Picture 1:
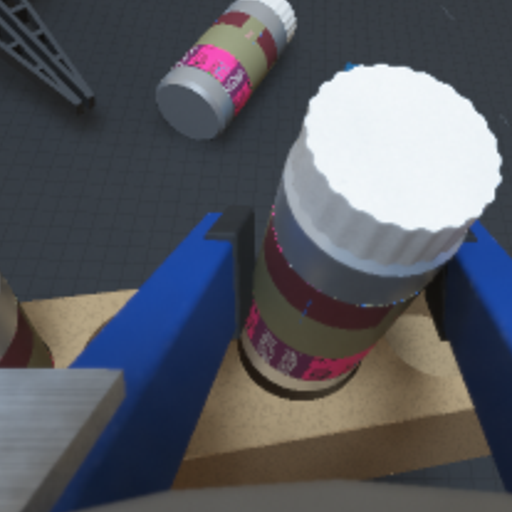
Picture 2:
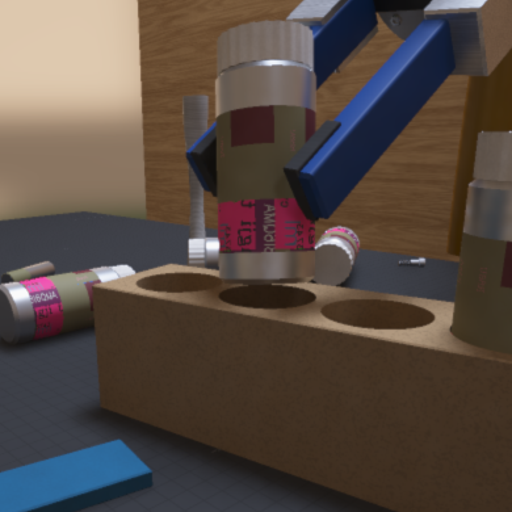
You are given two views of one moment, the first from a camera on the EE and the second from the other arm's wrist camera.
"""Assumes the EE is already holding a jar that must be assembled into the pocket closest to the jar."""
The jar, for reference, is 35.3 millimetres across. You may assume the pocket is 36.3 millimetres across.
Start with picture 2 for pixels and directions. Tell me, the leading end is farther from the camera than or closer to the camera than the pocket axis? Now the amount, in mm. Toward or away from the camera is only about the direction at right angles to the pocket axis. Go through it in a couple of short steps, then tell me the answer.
Picture 2: leading end at (266, 282), pocket at (266, 295)
Picture 1: leading end at (302, 330), pocket at (301, 339)
Let g be the gap along the axis, d the offset away from picture 2's camera, and s the offset to the right in picture 2
s ≈ -0.2 mm
In picture 2 it looks 5.1 mm out along the axis: 0.97 g + 0.25 d = 5.1
In picture 1 it looks 0.0 mm across the axis (right is positive): 0.73 d - 0.68 s = 0.0
Solving: g = 5.3 mm, d = -0.2 mm
=> Closer, 0.2 mm

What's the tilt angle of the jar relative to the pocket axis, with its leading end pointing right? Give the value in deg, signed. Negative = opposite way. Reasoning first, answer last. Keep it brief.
Leading end at (266, 282)
50 mm back along its center line: (265, 143)
If it were straight, that would be at (269, 141)
The difference has a component of 4.1 px left
At about 2.86 px/mm, that's 4.1 / 2.86 = 1.4 mm
Its top leans asin(1.4 / 50) = 2° that way, so its leading end points right
=> 2

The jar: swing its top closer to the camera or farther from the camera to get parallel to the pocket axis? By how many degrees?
Closer, 10°
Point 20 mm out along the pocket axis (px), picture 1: (306, 304)
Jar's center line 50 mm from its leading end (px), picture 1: (349, 245)
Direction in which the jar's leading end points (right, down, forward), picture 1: [-0.25, 0.50, 0.83]
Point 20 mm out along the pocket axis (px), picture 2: (267, 242)
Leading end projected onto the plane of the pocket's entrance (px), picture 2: (266, 295)
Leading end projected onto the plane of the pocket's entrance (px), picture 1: (301, 338)
